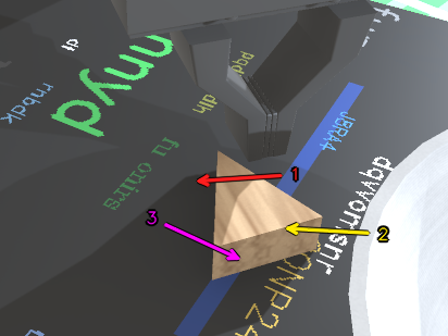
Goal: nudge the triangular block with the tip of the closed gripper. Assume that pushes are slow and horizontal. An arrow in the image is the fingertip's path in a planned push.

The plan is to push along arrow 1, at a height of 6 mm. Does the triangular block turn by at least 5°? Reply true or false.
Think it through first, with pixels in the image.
The push goes from (280, 175) to (198, 181).
In the image, it goes mostly left.
The center of mass is at (249, 219).
The push's line passes above the center of mass.
Pushing left, above the center of mass, turns it counterclockwise.
Answer: true
